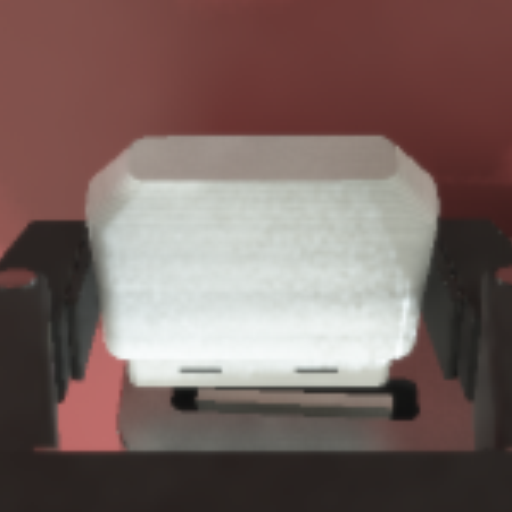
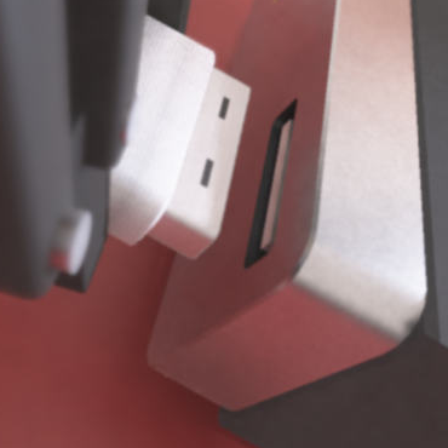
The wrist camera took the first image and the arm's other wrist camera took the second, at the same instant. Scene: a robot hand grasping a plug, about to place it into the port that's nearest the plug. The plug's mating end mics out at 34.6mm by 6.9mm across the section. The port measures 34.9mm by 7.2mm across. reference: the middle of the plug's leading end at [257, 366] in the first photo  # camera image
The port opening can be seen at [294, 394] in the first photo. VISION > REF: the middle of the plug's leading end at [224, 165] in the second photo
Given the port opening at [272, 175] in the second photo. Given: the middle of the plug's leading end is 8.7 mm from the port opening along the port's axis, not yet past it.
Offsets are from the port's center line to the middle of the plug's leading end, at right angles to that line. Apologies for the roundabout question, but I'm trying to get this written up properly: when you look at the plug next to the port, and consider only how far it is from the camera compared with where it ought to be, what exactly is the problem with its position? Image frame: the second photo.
It's too close to the camera
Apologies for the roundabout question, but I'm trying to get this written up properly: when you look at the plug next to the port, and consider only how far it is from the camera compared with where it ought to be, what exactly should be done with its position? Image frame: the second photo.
Move it farther from the camera
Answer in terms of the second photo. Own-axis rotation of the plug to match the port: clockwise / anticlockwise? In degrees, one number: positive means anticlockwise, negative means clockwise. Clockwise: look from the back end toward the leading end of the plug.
-3
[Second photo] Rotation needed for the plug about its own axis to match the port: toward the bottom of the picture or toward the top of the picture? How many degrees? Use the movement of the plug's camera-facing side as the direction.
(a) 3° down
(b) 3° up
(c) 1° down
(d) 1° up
a
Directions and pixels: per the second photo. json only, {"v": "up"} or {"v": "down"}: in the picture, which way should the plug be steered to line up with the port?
{"v": "up"}
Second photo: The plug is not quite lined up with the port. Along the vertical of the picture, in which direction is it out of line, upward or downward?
Downward
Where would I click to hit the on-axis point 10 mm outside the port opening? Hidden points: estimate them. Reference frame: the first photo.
[297, 351]
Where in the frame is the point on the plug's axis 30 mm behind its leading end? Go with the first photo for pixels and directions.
[261, 210]
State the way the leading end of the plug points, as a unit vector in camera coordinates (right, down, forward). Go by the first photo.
[0.02, 0.69, 0.73]
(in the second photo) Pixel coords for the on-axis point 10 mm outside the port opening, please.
[217, 144]
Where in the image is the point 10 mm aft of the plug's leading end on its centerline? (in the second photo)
[165, 132]
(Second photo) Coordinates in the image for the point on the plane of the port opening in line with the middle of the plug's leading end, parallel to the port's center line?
[275, 193]
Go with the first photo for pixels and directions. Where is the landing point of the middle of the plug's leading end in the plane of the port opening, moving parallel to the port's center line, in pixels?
[257, 403]
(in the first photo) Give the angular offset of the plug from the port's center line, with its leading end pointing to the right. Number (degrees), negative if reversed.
0
